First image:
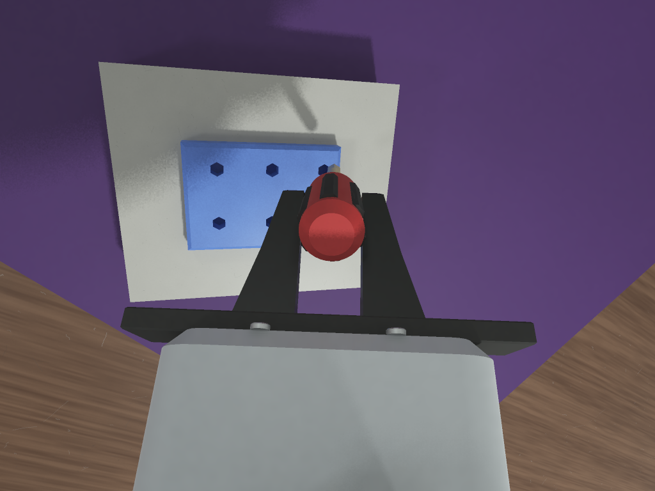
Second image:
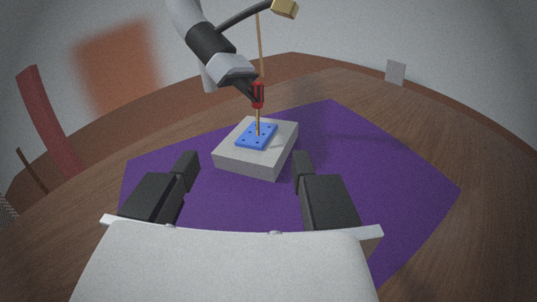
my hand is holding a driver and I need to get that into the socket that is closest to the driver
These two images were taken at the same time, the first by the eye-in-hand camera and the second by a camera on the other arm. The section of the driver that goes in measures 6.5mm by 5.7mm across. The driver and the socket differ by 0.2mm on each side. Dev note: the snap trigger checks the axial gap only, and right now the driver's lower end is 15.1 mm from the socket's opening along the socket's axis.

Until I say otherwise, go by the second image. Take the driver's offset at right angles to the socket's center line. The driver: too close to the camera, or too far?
Too close
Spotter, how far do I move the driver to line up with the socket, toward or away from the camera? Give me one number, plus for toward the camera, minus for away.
-2.3 mm
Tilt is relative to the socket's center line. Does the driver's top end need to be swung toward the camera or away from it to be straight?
The top end needs to be swung toward the camera.
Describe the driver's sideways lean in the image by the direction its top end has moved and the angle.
Right, 6°
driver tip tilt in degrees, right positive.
-6
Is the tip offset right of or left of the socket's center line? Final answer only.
Right
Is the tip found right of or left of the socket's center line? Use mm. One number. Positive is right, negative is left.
2.3
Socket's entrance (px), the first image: [324, 171]
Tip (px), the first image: [333, 170]
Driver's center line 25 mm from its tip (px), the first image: [333, 182]
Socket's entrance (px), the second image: [257, 142]
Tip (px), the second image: [257, 135]
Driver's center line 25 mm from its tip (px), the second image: [257, 120]
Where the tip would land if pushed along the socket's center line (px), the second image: [258, 143]
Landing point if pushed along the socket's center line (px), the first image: [326, 164]
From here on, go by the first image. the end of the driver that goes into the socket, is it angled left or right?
right
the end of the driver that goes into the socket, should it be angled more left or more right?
left
